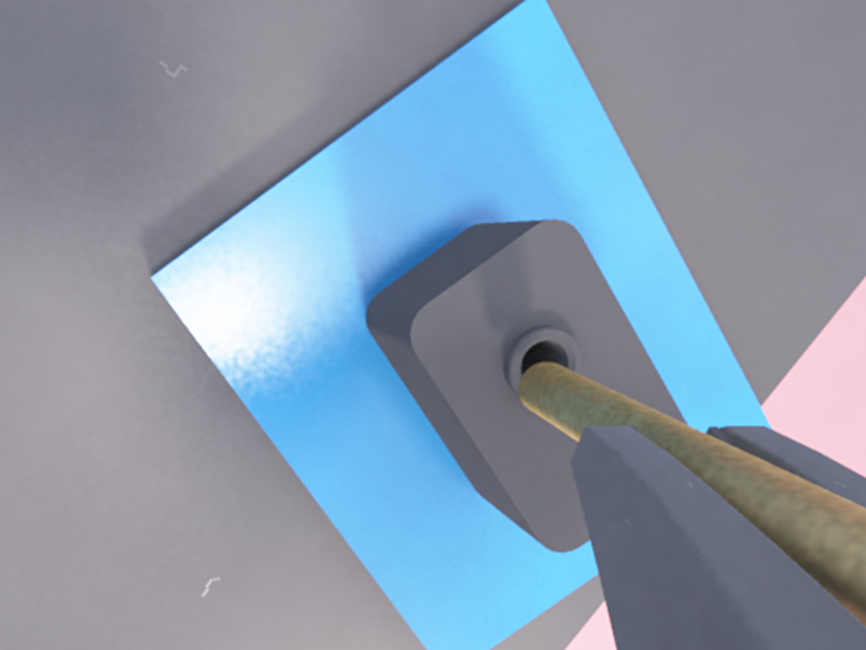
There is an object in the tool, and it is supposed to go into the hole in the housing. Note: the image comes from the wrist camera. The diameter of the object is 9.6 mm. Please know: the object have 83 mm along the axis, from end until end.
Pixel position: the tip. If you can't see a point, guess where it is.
x=544, y=387
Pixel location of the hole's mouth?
x=547, y=366
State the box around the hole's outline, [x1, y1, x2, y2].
[523, 341, 571, 390]
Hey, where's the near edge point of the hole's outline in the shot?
x=525, y=358
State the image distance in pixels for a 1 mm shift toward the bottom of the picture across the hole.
5.2
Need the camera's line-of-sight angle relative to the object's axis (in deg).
28
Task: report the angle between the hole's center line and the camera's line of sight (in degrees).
32
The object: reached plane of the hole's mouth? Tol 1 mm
no
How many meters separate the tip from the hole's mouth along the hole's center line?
0.0075 m
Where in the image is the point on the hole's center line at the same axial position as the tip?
x=569, y=373
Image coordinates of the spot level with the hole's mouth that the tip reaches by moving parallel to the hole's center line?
x=523, y=379
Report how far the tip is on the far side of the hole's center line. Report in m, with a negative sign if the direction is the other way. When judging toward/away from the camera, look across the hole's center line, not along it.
-0.0035
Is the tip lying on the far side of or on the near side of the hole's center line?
near side
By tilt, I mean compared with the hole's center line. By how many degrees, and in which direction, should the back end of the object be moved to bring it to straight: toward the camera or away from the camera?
5°, away from the camera
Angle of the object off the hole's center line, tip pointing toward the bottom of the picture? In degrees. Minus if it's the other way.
-4
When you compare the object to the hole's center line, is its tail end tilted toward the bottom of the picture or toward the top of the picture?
down
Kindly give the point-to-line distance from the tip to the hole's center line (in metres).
0.0053
